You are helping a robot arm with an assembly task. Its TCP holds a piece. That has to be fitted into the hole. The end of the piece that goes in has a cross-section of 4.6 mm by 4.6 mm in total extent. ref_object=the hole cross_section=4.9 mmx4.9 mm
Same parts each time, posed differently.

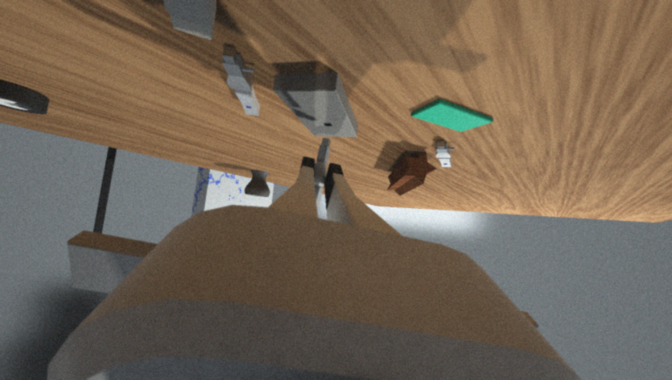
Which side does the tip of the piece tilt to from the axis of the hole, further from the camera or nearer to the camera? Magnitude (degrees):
1.4° nearer
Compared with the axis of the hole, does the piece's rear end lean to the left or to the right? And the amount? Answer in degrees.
5.9° left
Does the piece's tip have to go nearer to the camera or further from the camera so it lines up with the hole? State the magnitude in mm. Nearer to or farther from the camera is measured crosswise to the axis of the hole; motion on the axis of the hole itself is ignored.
1 mm nearer
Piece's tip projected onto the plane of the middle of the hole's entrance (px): x=328, y=125

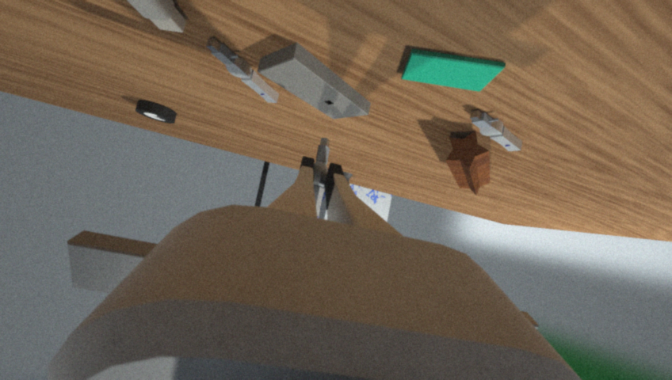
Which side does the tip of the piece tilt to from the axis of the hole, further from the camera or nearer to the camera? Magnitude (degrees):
1.3° further
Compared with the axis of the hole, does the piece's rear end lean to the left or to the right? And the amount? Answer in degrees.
1.7° right
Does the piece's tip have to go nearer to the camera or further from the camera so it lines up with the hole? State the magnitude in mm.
1 mm further
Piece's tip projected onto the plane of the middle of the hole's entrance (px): x=332, y=102

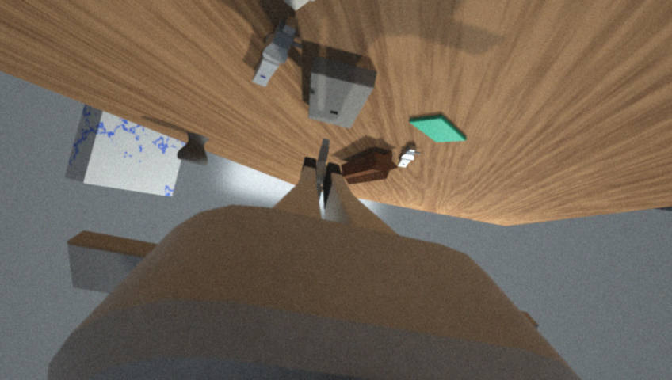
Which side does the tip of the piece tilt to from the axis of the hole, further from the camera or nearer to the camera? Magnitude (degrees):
7.9° further
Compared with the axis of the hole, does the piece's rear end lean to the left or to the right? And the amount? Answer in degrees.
0.8° right
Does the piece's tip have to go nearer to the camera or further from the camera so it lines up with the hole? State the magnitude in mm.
0 mm
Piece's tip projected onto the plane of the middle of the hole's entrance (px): x=332, y=112

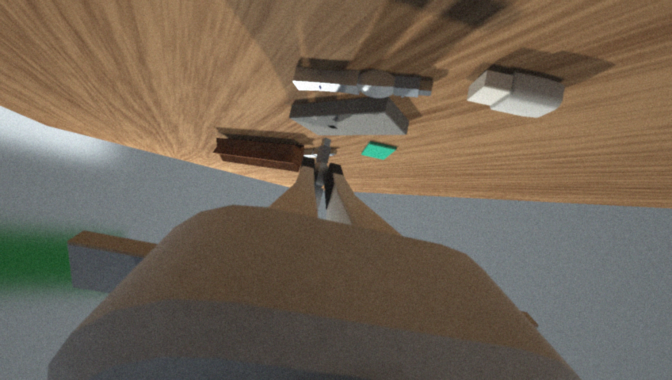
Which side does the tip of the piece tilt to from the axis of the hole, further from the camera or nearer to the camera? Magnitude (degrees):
0.0°
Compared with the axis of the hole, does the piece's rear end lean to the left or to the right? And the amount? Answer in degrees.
0.0°
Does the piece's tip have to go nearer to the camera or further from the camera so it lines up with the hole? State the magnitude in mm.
2 mm further
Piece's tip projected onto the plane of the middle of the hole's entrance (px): x=329, y=125

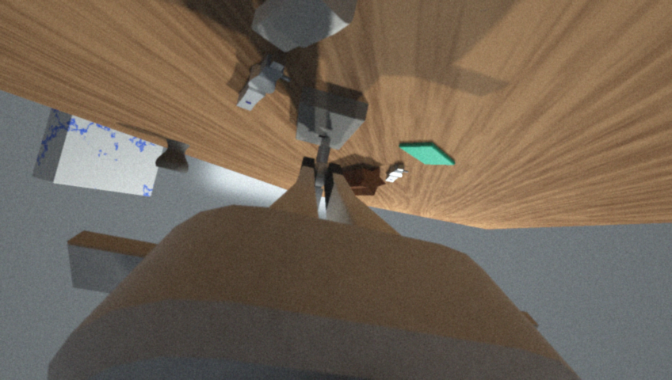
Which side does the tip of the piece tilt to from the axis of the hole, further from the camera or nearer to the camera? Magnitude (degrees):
5.1° nearer
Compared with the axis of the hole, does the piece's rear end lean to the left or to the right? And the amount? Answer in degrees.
0.6° right
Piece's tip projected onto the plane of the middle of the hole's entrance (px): x=326, y=137
